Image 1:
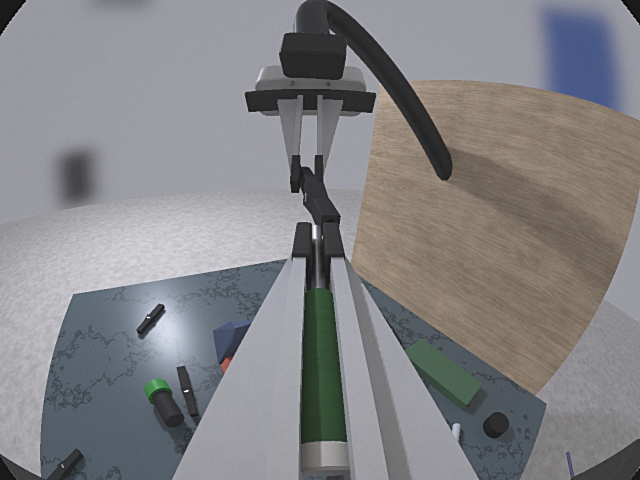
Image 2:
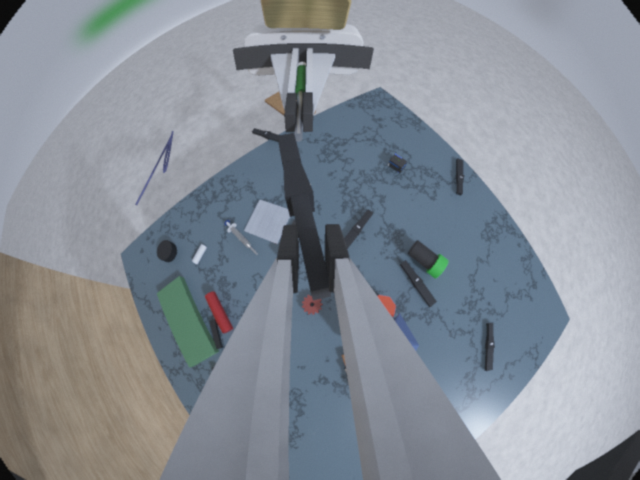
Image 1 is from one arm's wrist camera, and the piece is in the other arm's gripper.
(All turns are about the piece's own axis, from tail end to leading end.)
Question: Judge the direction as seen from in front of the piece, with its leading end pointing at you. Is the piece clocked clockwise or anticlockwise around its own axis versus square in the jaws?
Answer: Clockwise
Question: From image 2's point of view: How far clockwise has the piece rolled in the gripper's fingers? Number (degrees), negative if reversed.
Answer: -4
